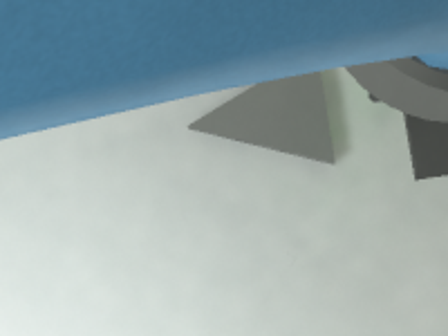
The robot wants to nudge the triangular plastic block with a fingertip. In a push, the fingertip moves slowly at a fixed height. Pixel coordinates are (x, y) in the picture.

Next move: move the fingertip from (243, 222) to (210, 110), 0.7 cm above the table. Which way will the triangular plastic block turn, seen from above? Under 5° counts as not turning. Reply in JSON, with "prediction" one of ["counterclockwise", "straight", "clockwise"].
{"prediction": "clockwise"}
